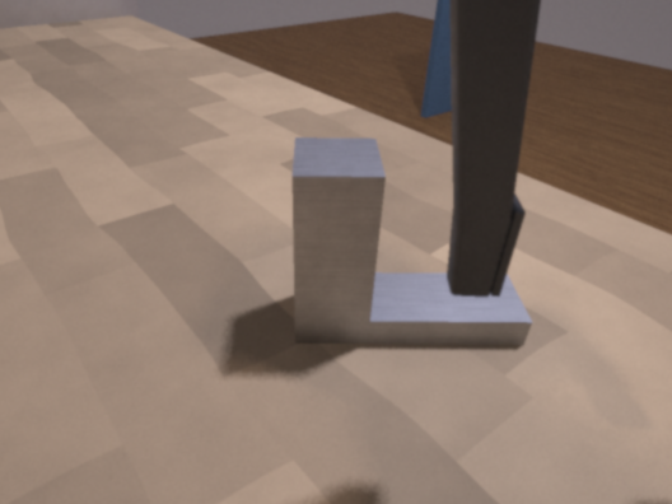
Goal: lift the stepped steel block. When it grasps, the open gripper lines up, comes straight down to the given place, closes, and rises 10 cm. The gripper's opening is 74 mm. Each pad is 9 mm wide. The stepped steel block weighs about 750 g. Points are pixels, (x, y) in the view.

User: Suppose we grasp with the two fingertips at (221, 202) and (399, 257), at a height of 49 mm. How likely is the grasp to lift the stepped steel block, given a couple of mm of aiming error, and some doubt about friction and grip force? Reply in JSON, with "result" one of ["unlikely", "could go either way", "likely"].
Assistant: {"result": "could go either way"}
